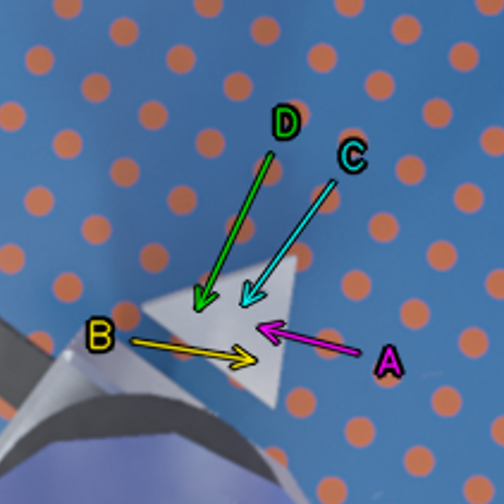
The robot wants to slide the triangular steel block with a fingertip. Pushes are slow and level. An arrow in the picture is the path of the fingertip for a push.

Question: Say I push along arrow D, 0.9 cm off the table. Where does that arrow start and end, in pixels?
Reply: From [271, 154] to [198, 308]

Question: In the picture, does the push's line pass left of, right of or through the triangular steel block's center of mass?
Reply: Left of it

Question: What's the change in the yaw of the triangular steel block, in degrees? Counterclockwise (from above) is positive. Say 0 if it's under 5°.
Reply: 24
